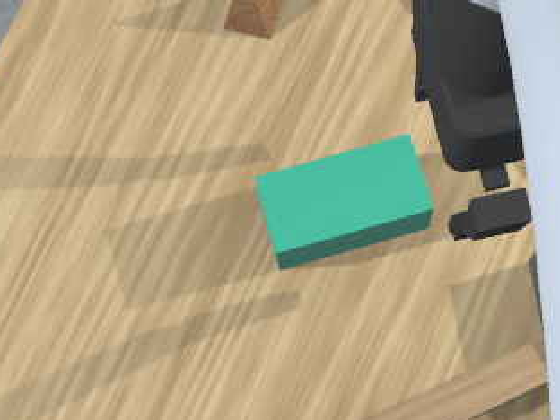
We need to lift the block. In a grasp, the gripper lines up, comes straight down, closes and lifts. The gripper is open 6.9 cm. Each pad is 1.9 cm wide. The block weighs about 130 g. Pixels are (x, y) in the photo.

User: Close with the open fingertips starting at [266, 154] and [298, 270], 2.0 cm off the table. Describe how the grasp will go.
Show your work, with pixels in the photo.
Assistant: Way in: clear.
The fingers overlap it by 1.8 cm from their tips.
Width at the pads: 4.4 cm
Once gripped, the pads press on it head-on.
Weight: about 130 g
Center of mass: [343, 203], 3.5 cm horizontally from the middle of where it's gripped
The pads can hold that.
Answer: It's held firmly, and lifts cleanly.
